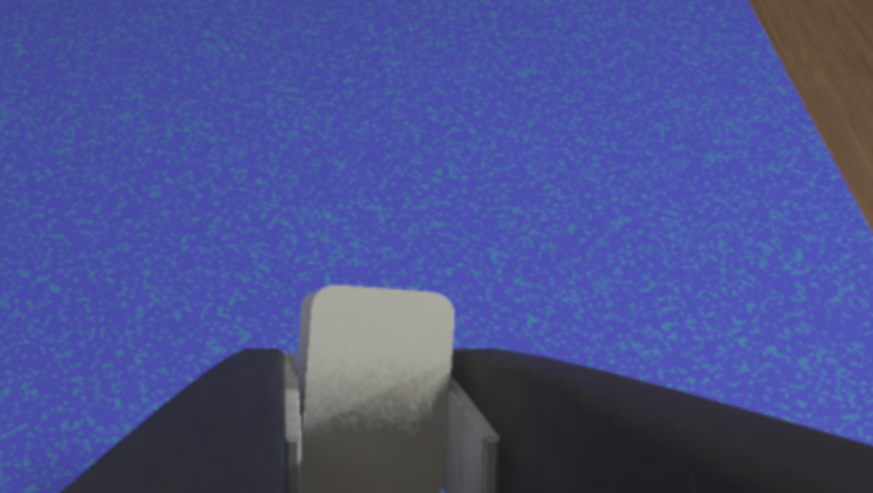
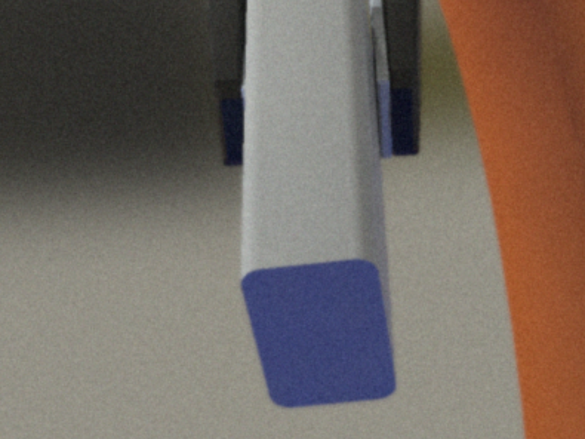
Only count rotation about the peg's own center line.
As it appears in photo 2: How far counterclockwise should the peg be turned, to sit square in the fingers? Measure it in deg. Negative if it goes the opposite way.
-4.3
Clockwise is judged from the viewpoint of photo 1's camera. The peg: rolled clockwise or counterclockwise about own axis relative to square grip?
clockwise
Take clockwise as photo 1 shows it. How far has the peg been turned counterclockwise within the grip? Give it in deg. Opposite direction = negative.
-4.3
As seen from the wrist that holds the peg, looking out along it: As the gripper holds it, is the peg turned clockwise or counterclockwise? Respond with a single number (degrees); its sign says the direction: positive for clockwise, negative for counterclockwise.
+4.3
